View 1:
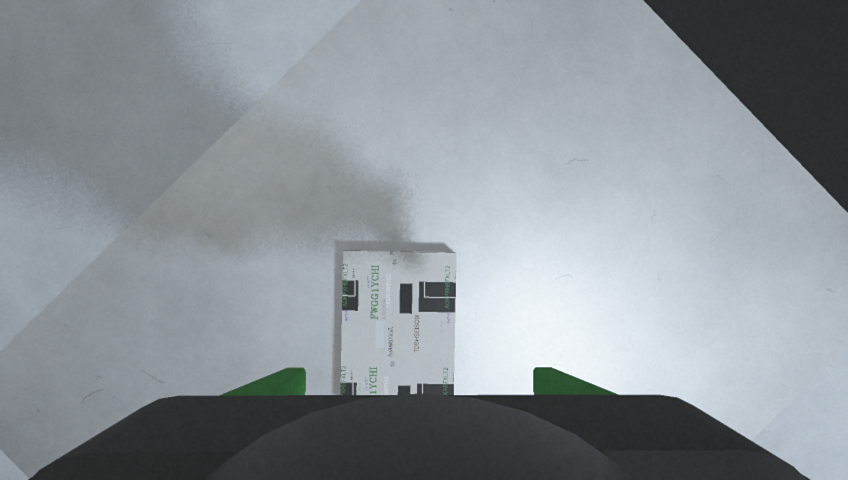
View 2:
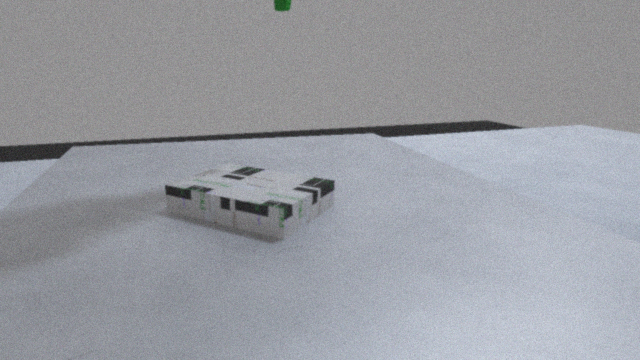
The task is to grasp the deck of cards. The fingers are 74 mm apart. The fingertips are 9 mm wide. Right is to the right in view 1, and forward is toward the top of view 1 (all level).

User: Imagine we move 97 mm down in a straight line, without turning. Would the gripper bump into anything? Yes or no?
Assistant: No
